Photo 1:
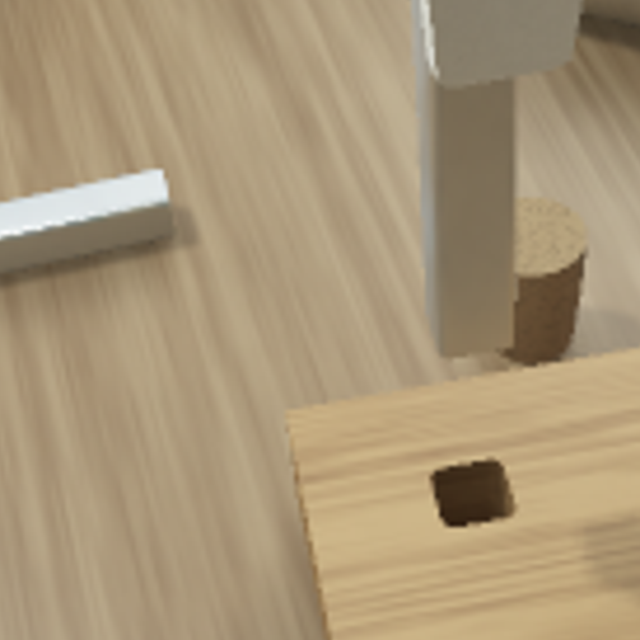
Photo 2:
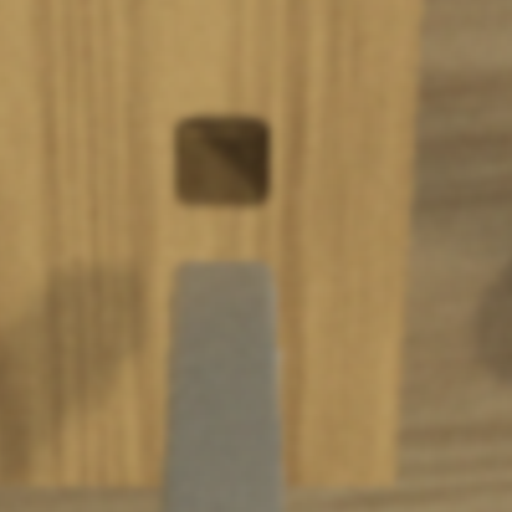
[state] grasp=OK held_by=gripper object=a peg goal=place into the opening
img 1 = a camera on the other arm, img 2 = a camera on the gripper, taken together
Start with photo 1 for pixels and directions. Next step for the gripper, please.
It's lined up and straight, so push it straight in.
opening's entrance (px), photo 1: (472, 493)
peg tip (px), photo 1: (469, 325)
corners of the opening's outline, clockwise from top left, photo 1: (427, 470), (501, 457), (519, 516), (443, 530)
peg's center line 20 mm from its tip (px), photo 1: (467, 214)
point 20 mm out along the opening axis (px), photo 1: (470, 404)
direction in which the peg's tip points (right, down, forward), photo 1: [0.09, 0.67, 0.74]
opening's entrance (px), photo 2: (221, 162)
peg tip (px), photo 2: (222, 308)
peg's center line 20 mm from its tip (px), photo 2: (222, 408)
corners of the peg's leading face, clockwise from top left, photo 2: (170, 261), (274, 261), (273, 353), (172, 353)
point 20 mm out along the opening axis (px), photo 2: (222, 238)
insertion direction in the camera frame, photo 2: [0.00, -0.56, 0.83]
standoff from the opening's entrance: 0.036 m
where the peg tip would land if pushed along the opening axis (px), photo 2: (222, 163)
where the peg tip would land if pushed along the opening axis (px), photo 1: (473, 492)
